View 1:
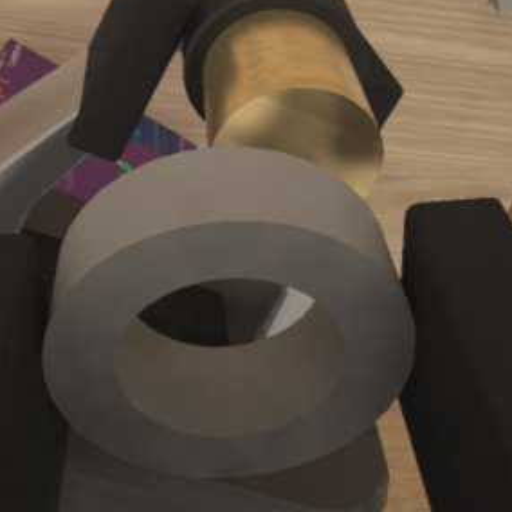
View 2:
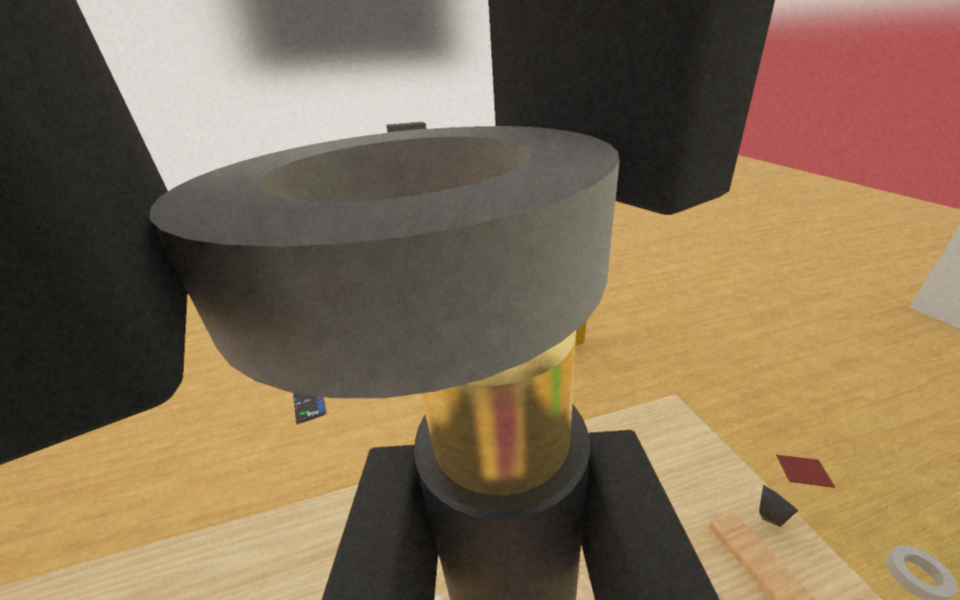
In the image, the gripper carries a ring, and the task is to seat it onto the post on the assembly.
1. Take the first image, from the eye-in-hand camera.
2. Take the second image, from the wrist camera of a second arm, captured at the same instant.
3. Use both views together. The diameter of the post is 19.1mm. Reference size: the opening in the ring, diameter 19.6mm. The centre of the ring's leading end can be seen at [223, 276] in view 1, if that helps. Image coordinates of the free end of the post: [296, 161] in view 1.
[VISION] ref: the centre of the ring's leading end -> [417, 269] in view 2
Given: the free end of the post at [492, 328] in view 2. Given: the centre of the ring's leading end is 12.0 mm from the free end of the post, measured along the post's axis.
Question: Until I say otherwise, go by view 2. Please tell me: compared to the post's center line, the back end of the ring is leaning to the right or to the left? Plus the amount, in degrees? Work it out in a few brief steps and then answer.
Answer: Leading end at [417, 269]
10 mm back along its center line: [396, 148]
If it were straight, that would be at [396, 148]
The difference has a component of 0.7 px to the right
At about 13.62 px/mm, that's 0.7 / 13.62 = 0.1 mm
Its back end leans asin(0.1 / 10) = 1° that way, so its leading end points to the left
Answer: 1° right
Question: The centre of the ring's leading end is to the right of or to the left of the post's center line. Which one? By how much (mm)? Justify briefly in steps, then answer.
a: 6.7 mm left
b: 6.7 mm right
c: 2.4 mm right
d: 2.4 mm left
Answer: Leading end at [417, 269], post at [492, 328]
Gap along the axis ≈ 12.0 mm
Pushed straight on, it lands at [436, 374]
Its miss has a component of 60.9 px to the left
Scale that way ≈ 9.14 px/mm
Offset = 60.9 / 9.14 = 6.7 mm
Answer: a
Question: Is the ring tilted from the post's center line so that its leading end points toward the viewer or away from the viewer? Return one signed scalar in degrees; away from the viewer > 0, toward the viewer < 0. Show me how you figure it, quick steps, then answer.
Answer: If it were straight, the ring would be seen about 64° from end-on
It's seen about 64° from end-on
Its back end leans 64 - 64 = 0°
Answer: 0
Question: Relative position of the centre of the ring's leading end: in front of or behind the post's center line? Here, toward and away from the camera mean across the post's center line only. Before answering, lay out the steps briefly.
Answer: View 2: leading end at [417, 269], post at [492, 328]
View 1: leading end at [223, 276], post at [296, 161]
Let g be the gap along the axis, d the offset away from view 2's camera, and s the offset to the right in view 2
s ≈ -6.7 mm
In view 2 it looks 5.6 mm out along the axis: 0.82 g + 0.57 d + 0.05 s = 5.6
In view 1 it looks 9.0 mm out along the axis: 0.65 g - 0.62 d + 0.44 s = 9.0
Solving: g = 11.9 mm, d = -6.8 mm
Answer: in front
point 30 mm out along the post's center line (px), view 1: [361, 434]
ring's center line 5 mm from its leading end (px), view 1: [226, 321]
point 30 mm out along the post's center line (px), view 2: [468, 17]
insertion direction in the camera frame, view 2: [0.08, 0.85, 0.52]
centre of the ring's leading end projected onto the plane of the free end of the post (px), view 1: [216, 190]
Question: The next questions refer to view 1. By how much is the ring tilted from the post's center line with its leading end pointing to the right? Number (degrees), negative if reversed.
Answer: 0
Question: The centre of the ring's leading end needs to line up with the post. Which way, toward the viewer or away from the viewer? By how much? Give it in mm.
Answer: 2.5 mm toward
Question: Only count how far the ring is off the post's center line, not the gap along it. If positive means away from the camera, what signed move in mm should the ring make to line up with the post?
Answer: -2.5 mm
